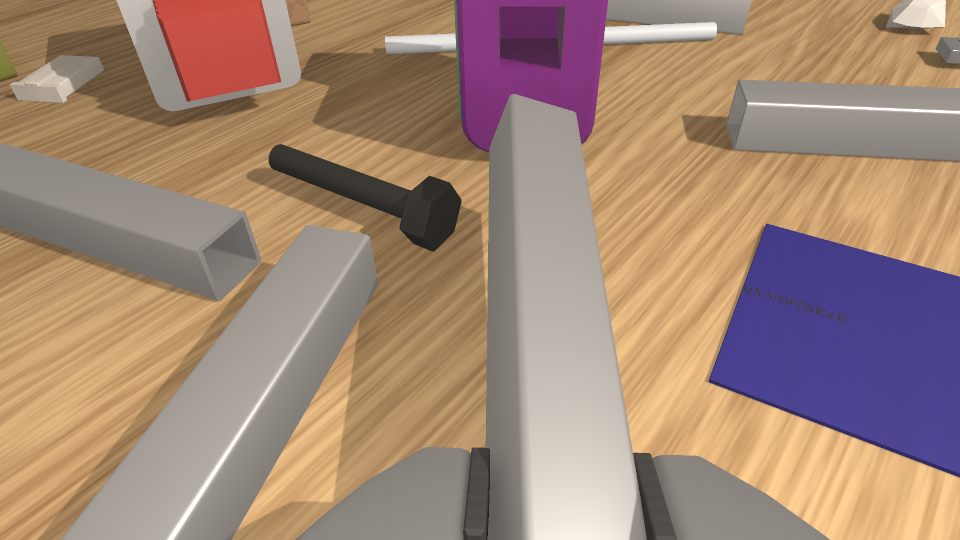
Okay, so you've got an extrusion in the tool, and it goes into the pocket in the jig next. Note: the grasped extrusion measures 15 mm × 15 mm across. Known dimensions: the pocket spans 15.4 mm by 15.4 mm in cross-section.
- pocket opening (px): (531, 39)
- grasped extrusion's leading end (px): (531, 132)
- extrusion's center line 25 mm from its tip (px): (537, 206)
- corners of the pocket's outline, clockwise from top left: (499, 6), (565, 6), (560, 69), (499, 69)
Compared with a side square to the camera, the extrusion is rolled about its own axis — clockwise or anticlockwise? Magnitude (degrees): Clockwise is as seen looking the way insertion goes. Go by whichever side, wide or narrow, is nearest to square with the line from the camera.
24 degrees clockwise
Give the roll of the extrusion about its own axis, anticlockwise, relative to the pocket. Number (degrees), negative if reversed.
-19
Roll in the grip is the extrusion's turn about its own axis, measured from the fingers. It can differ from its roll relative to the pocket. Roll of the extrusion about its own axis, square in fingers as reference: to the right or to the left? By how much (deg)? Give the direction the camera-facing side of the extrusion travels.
19 degrees right
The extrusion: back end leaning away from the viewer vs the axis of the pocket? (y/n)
yes
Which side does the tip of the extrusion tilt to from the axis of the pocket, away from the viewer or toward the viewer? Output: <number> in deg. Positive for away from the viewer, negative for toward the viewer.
-3
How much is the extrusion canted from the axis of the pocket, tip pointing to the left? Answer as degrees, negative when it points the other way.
+1
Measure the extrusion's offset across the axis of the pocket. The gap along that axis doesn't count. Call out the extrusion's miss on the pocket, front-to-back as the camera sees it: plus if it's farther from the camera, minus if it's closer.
+8.3 mm
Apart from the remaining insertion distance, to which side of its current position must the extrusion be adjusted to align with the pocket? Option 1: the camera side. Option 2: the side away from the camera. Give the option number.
1
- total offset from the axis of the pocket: 8.3 mm
